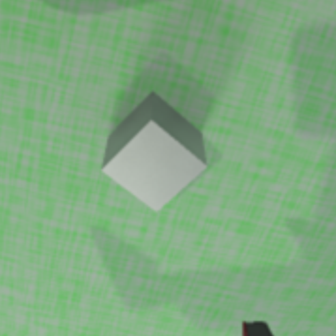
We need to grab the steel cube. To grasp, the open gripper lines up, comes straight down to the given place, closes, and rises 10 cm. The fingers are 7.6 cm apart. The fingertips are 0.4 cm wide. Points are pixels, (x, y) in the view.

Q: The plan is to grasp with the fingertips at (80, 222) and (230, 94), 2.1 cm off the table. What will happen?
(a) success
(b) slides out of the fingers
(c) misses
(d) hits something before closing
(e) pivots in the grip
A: a
